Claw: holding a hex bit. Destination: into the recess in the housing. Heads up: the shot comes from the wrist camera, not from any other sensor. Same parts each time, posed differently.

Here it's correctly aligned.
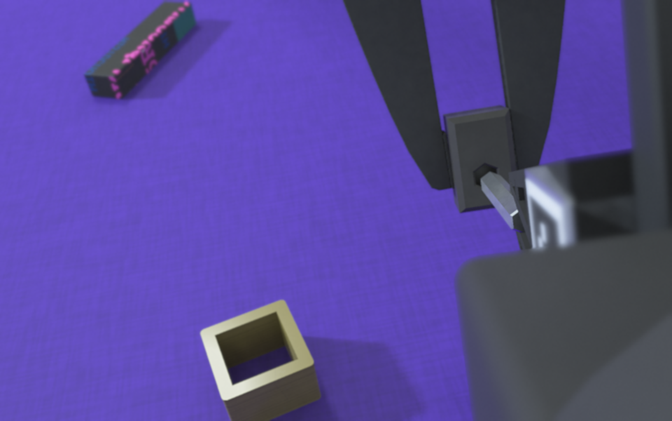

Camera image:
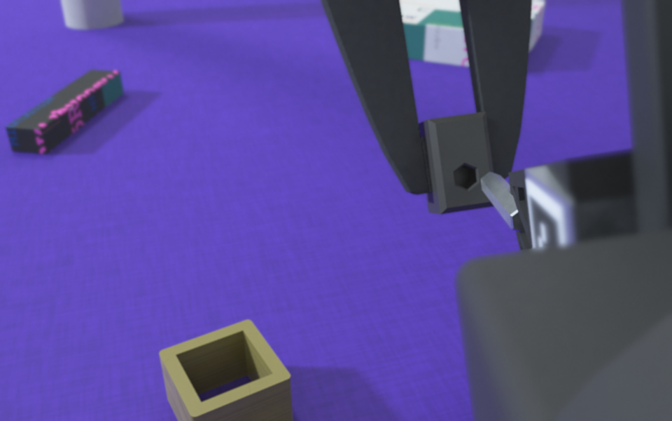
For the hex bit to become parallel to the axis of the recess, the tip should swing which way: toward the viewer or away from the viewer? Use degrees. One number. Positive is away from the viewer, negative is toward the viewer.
-10

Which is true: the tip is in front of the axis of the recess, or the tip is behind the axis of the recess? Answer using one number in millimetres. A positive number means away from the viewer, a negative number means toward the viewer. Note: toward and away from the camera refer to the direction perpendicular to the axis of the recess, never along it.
3.3

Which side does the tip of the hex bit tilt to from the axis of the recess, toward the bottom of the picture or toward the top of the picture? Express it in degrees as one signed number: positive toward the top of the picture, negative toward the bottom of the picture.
11

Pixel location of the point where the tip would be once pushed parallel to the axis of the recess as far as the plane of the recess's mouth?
(477, 182)

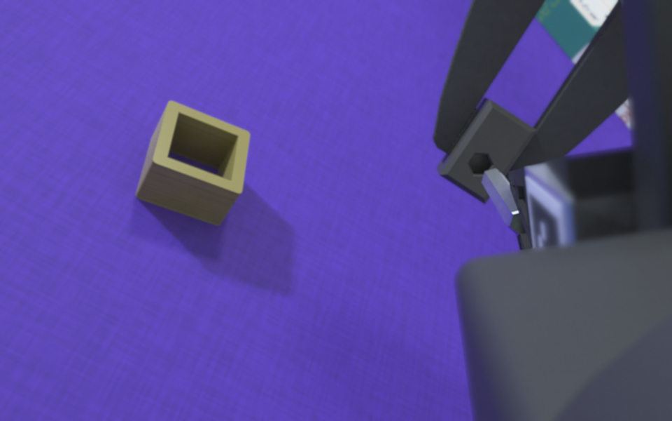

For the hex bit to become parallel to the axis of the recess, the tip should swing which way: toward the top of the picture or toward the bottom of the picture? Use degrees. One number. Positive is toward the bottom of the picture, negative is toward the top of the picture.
2

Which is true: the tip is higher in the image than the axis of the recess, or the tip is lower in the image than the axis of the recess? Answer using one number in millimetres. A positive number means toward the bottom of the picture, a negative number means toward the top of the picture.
-0.1

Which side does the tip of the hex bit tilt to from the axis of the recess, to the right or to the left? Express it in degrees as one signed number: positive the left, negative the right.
0

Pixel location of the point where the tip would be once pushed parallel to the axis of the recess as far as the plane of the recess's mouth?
(480, 164)

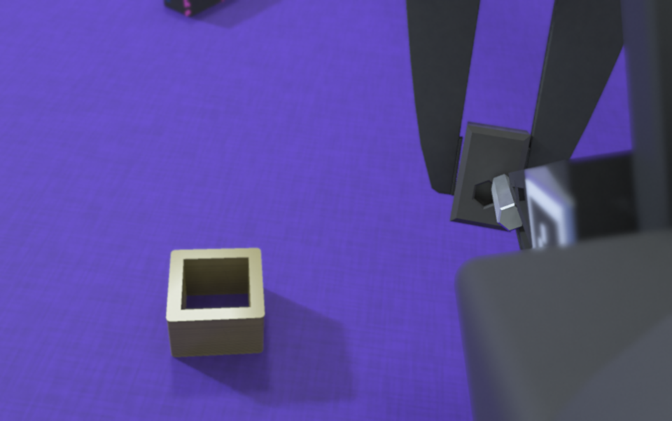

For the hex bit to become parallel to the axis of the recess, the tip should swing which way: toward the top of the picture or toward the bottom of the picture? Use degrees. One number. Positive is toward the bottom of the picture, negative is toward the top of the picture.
0

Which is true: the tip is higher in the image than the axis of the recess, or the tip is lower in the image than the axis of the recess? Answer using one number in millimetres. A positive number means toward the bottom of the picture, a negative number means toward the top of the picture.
-3.2

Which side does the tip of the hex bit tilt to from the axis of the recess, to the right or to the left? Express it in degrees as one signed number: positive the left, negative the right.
0

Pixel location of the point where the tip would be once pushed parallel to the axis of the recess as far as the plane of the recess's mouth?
(502, 183)

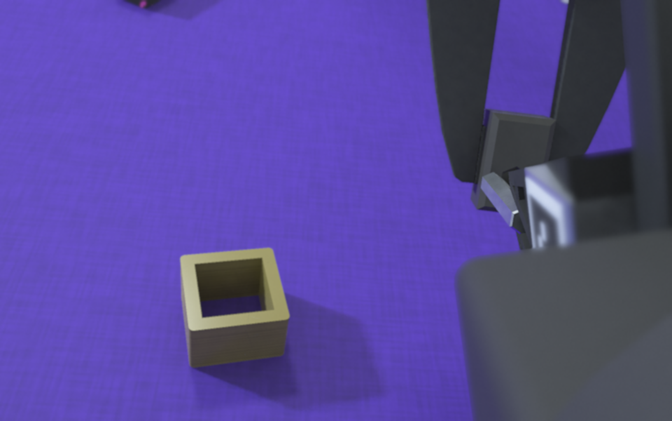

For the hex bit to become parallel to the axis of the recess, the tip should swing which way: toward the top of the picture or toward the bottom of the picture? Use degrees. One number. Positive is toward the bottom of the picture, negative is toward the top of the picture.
0

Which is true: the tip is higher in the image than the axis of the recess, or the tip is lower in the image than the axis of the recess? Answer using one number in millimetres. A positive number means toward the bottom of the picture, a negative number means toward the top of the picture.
-0.3

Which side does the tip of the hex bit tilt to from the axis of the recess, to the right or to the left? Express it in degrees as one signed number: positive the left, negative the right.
0

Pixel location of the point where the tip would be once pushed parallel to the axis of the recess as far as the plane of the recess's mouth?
(488, 179)

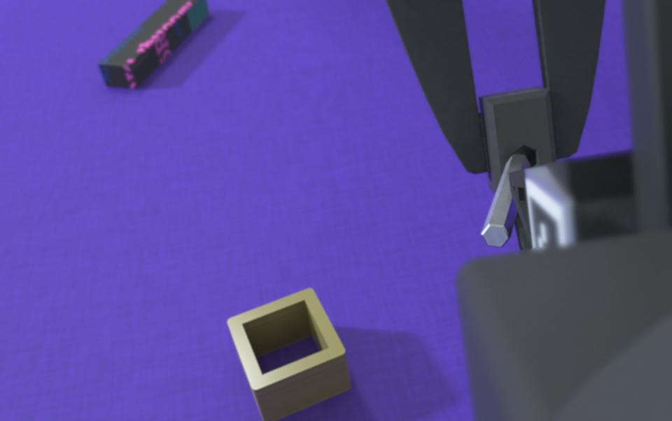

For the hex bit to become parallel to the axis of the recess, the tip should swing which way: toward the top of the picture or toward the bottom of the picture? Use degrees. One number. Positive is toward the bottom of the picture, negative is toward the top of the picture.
13

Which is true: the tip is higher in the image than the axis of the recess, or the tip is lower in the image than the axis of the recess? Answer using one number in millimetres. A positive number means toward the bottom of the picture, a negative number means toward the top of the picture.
0.3

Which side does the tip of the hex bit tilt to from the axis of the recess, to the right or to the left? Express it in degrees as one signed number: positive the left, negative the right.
-16

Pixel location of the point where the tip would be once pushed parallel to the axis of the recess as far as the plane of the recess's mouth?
(514, 160)
